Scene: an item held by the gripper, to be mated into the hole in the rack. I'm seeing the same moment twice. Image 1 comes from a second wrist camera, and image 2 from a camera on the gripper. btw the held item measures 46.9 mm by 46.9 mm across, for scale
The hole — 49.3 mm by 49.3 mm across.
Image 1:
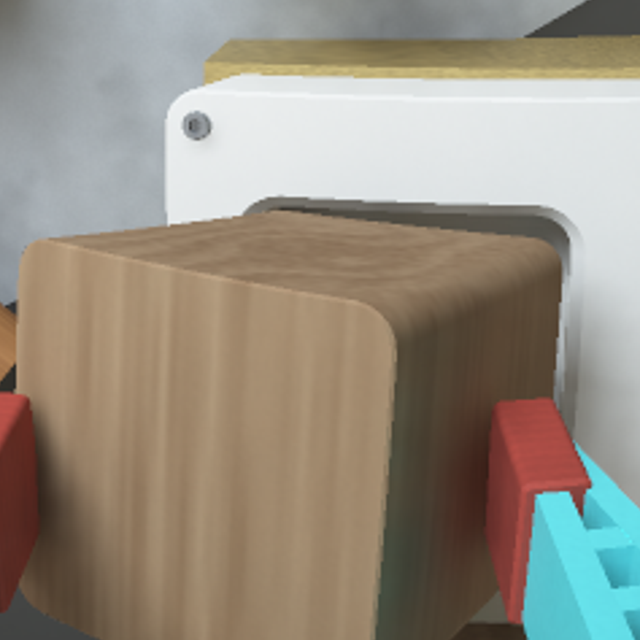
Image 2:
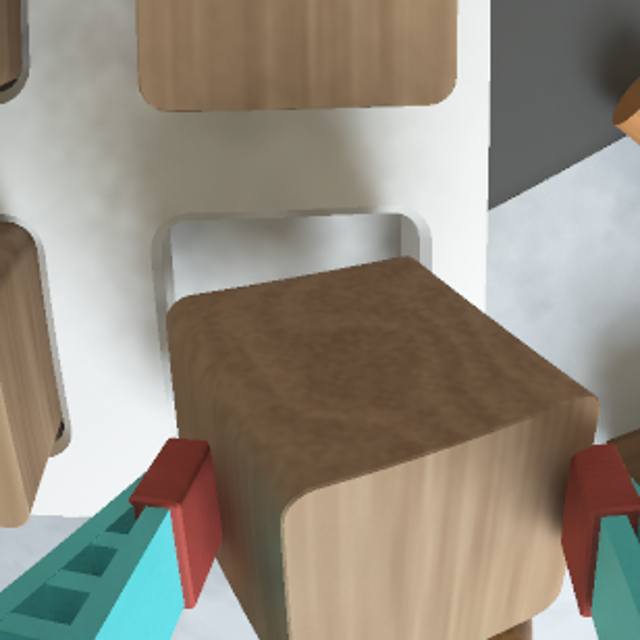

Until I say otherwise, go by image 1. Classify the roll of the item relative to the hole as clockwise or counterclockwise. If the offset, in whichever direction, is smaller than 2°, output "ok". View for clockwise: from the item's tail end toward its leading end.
ok
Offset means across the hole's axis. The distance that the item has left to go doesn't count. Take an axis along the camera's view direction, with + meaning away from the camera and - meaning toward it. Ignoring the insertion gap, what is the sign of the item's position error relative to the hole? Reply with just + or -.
-
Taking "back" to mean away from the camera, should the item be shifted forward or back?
back
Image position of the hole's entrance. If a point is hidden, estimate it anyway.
(402, 367)
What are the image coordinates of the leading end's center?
(391, 386)
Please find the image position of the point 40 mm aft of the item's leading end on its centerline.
(223, 465)
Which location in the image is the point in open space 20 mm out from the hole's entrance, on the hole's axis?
(381, 420)
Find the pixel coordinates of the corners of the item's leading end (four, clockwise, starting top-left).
(259, 206), (565, 239), (535, 568), (244, 497)
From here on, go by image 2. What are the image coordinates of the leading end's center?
(301, 388)
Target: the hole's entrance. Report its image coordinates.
(297, 340)
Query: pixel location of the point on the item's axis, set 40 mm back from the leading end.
(416, 530)
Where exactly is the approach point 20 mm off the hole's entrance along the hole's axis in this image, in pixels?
(306, 389)
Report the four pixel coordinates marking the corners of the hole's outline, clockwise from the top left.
(159, 224), (421, 213), (421, 433), (183, 450)
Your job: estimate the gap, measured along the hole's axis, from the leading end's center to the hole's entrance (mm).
14.5 mm
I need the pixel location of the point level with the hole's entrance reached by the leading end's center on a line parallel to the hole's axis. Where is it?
(295, 353)
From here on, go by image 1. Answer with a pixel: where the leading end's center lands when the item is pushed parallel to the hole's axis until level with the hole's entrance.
(406, 350)
